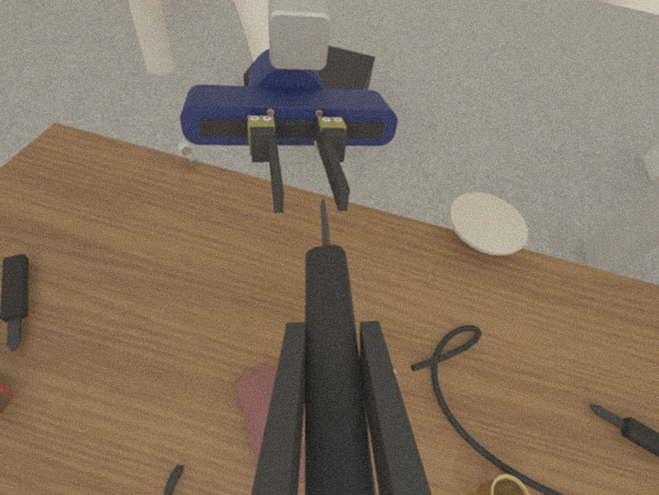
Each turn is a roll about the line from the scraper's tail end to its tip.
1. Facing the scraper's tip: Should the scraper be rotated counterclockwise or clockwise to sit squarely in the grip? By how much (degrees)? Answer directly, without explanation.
8° counterclockwise
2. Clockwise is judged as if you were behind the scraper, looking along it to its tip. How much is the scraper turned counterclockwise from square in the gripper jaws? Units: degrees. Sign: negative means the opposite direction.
8
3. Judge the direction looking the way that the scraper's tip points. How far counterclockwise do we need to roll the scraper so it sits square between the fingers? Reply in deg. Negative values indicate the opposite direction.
-8
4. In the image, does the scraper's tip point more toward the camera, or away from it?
away
